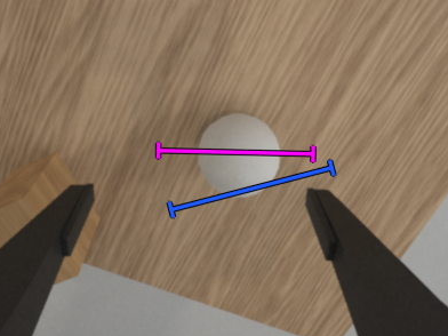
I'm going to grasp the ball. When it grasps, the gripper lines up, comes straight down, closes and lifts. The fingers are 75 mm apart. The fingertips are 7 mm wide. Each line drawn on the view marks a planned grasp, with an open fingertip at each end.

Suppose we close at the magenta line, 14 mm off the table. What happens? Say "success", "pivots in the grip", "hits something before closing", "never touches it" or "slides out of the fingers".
success
